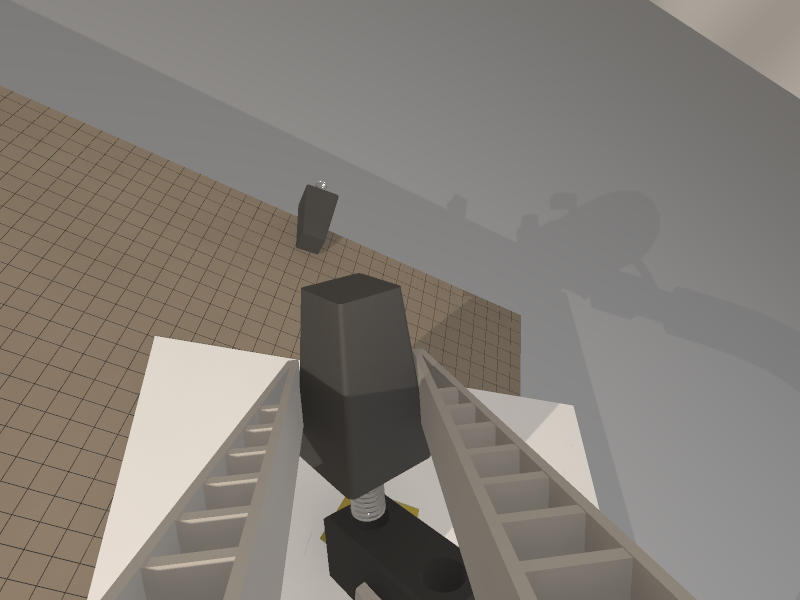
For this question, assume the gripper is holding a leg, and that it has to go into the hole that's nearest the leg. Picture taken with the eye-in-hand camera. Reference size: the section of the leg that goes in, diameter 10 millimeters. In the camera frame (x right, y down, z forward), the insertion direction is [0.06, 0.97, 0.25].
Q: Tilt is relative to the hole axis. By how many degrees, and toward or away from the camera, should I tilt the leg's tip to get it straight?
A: 5 degrees, toward the camera.
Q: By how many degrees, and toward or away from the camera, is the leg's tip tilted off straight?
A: 5 degrees, away from the camera.
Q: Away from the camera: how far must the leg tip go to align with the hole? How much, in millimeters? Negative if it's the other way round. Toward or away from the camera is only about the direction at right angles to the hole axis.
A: -2.0
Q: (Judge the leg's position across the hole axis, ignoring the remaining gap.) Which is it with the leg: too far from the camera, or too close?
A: Too far from the camera, 2.0 mm.
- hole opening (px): x=370, y=516
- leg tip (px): x=368, y=509
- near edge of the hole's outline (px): x=372, y=530
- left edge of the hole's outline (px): x=350, y=519
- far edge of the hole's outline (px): x=369, y=504
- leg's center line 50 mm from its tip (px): x=355, y=346
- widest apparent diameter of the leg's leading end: 34 px
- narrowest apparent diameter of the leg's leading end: 24 px
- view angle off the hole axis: 54°
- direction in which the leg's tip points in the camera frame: [0.05, 0.95, 0.32]
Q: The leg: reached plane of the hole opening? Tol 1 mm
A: yes
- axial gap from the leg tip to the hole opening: 0.9 mm
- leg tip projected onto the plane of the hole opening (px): x=368, y=512
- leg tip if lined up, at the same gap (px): x=370, y=514
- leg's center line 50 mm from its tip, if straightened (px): x=354, y=340
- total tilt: 5°
